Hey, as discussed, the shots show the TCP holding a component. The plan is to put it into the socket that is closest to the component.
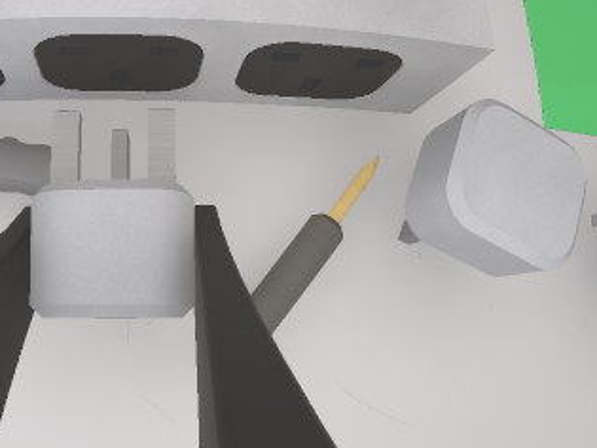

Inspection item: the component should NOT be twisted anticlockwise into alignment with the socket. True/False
True
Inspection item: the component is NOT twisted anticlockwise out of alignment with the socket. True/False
False
